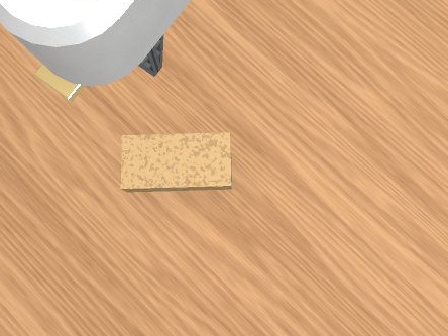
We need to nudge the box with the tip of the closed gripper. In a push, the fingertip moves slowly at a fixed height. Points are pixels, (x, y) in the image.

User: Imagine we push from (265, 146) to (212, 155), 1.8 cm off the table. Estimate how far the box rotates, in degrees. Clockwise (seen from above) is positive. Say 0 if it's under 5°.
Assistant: 0

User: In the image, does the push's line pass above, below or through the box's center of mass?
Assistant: Through it

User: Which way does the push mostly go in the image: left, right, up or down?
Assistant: left
